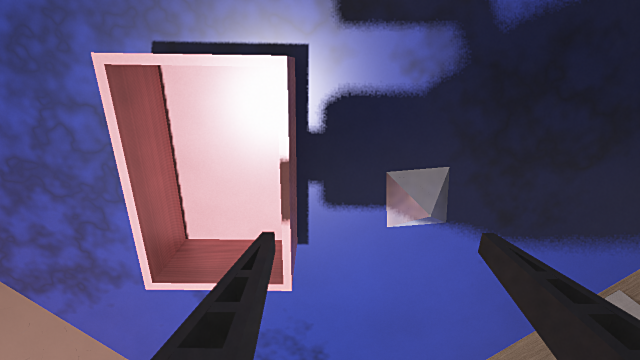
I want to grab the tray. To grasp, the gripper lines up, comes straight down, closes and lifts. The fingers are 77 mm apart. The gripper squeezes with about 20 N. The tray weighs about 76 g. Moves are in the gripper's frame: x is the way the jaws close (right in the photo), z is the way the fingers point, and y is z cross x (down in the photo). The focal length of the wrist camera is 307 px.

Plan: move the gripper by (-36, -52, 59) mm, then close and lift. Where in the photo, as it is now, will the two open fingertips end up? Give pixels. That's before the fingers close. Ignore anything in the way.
(213, 84) and (369, 85)

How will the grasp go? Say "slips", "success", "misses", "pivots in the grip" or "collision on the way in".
success
